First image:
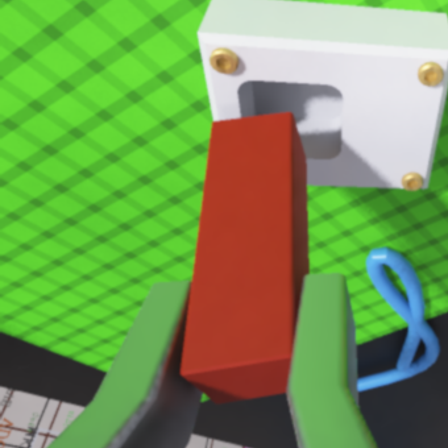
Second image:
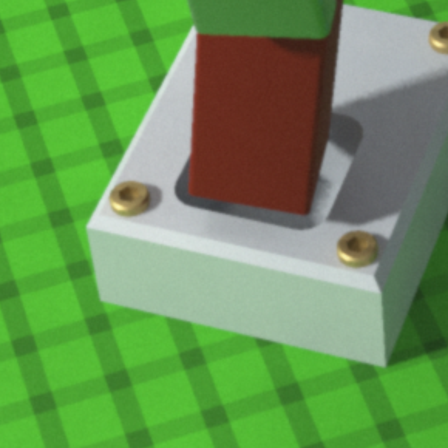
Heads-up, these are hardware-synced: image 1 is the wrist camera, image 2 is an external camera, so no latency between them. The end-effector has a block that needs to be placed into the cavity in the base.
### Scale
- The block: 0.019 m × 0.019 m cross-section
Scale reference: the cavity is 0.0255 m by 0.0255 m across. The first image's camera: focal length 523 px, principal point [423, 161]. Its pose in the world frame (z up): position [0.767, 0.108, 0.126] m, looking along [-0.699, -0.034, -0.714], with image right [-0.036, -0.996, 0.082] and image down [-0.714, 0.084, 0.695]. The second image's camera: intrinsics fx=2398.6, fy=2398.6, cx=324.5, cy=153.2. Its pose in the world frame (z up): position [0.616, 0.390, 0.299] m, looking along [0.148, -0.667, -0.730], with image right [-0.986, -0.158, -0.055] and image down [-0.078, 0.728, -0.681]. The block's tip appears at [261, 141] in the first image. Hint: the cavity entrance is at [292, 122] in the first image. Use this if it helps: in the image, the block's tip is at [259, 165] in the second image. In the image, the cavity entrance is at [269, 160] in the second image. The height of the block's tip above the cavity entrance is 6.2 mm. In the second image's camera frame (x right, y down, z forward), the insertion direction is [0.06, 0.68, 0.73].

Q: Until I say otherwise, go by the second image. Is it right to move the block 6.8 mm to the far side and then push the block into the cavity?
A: Not yet. Tilt the block's rear end 8° left and 2° to the near side, pivoting on its tip. Twist it 9° clockwise, as seen from its rear end. Then make that move, and push it straight in.
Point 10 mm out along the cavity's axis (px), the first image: [288, 148]
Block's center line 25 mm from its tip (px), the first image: [258, 225]
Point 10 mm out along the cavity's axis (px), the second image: [264, 116]
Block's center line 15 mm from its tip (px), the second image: [265, 94]
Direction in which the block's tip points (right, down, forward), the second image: [-0.08, 0.72, 0.69]
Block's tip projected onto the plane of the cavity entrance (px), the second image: [262, 192]
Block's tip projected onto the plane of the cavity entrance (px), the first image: [265, 125]
